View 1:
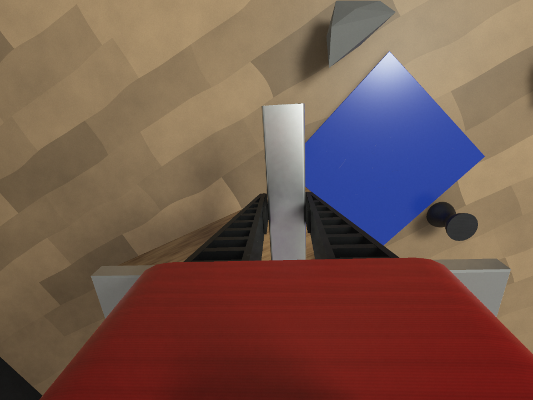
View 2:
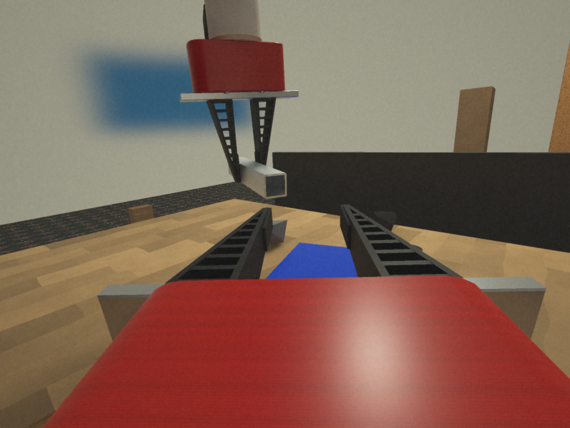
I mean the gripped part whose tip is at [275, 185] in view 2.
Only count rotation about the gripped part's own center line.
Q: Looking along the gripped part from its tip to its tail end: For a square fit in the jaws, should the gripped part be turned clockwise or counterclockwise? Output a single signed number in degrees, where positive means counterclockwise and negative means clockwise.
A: 2

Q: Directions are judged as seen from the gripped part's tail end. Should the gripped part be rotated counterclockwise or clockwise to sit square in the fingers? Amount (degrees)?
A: 2° clockwise

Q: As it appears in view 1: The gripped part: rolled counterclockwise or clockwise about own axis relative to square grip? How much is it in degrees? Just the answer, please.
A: 2° counterclockwise
